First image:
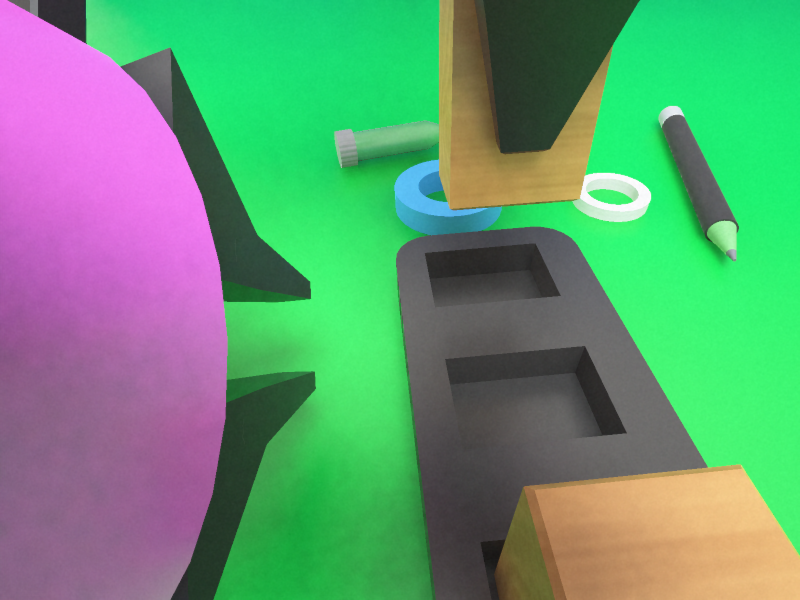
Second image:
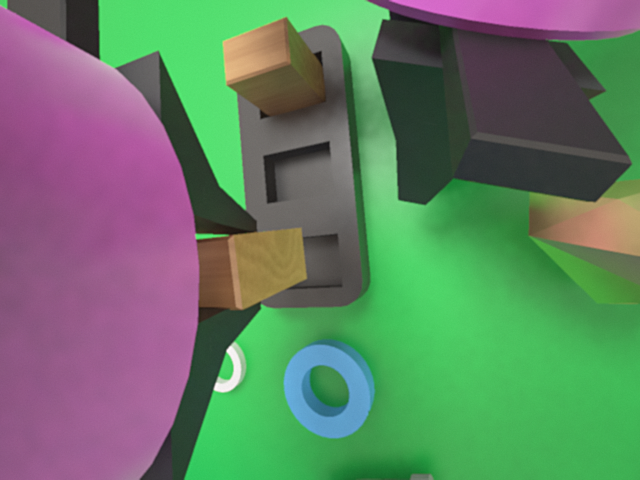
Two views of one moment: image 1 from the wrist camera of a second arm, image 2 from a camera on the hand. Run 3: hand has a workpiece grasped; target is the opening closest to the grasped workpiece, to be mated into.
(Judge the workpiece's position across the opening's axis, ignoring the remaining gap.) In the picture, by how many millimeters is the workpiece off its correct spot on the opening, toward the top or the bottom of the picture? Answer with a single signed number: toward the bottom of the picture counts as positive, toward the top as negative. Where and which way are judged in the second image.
-4.4 mm

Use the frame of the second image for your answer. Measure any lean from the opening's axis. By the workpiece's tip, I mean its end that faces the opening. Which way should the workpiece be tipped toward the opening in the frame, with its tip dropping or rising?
dropping
